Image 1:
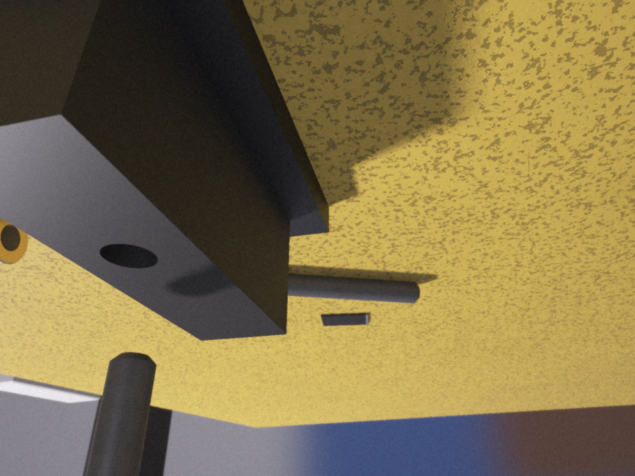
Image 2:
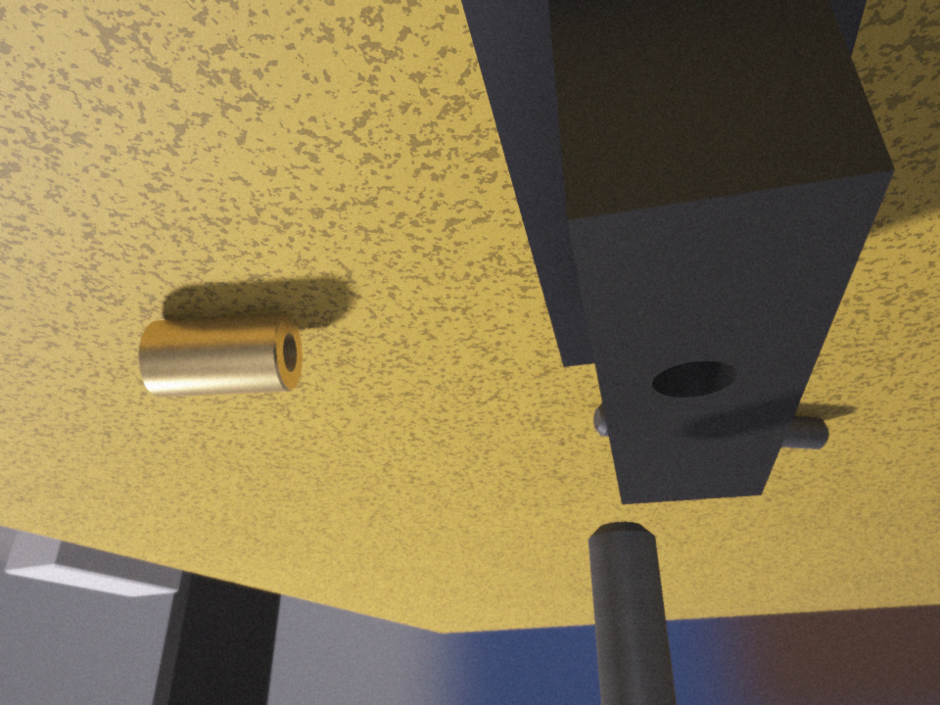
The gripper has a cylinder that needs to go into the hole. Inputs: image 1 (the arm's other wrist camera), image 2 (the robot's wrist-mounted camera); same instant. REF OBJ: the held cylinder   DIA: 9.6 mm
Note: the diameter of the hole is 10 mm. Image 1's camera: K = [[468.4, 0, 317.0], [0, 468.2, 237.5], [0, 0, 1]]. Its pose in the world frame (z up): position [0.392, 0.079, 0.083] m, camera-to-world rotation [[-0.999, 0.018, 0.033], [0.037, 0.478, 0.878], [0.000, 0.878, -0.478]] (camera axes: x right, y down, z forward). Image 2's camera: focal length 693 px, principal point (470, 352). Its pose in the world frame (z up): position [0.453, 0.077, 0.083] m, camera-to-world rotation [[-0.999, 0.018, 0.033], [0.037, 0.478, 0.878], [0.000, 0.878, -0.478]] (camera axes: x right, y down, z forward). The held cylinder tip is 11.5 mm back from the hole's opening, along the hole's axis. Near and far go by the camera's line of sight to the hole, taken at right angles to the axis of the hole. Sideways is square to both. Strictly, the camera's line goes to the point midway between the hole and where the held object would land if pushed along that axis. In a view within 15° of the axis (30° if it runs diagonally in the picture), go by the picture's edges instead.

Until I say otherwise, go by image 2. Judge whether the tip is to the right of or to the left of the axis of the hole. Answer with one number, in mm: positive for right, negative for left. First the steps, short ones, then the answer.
Tip at (620, 527), hole at (694, 380)
Gap along the axis ≈ 11.5 mm
Pushed straight in, it lands at (612, 452)
Its miss has a component of 89.4 px left
Scale that way ≈ 7.47 px/mm
Offset = 89.4 / 7.47 = 12.0 mm
Final answer: -12.0
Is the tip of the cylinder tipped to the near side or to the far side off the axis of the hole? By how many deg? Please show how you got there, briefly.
If it were straight, the cylinder would be seen about 76° from end-on
It's seen about 76° from end-on
Its rear end leans 76 - 76 = 0°
Final answer: 0°
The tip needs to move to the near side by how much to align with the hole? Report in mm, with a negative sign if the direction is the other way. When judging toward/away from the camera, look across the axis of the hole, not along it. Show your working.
Image 2: tip at (620, 527), hole at (694, 380)
Image 1: tip at (134, 355), hole at (129, 256)
Let g be the gap along the axis, d the offset away from image 2's camera, and s the offset to the right in image 2
s ≈ -12.0 mm
In image 2 it looks 19.6 mm out along the axis: 0.91 g + 0.42 d + 0.03 s = 19.6
In image 1 it looks 5.3 mm across the axis (right is positive): 0.64 d + 0.77 s = 5.3
Solving: g = 11.4 mm, d = 22.7 mm
Final answer: 22.7
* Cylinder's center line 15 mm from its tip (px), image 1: (120, 430)
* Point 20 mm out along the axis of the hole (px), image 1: (105, 368)
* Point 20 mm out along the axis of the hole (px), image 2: (722, 546)
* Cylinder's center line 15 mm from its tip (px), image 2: (631, 637)
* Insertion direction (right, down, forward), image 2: [0.00, -0.88, 0.48]
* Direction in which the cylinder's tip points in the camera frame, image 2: [0.00, -0.88, 0.48]
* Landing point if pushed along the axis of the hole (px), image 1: (144, 305)
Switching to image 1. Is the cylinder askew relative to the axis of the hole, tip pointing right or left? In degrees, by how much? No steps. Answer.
0°
